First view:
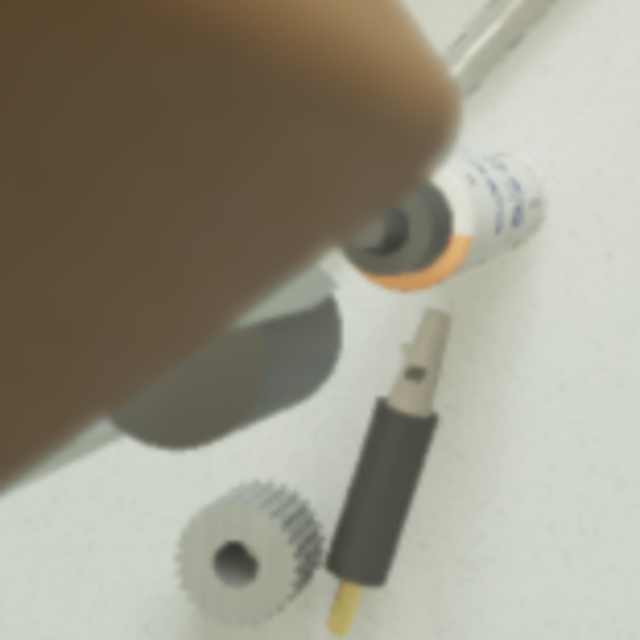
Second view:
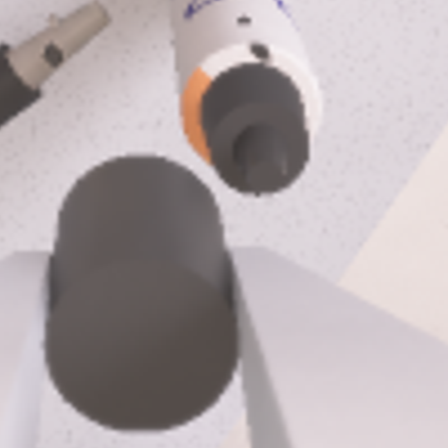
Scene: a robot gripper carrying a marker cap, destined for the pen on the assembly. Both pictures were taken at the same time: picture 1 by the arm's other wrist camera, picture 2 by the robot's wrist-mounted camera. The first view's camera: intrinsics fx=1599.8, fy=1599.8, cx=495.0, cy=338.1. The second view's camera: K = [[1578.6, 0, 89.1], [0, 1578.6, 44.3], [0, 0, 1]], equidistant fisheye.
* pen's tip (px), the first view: (367,231)
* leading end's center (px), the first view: (265,331)
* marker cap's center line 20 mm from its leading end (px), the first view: (209,346)
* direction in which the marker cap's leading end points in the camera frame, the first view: [0.16, -0.09, 0.98]
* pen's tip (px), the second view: (266,177)
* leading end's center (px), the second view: (139,231)
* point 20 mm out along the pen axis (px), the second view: (281,246)
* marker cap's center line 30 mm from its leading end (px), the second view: (141,344)
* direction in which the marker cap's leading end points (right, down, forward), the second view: [0.02, -0.27, 0.96]
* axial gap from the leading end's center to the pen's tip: 8.2 mm
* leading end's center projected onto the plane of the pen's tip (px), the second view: (138,203)
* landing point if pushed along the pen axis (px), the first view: (283,323)
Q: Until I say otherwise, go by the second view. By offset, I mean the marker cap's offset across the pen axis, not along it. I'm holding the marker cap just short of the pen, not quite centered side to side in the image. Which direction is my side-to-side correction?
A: Rightward.
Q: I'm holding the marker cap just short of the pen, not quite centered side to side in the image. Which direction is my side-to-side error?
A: Leftward.
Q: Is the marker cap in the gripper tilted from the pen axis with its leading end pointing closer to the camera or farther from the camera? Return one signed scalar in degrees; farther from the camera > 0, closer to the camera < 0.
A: 2
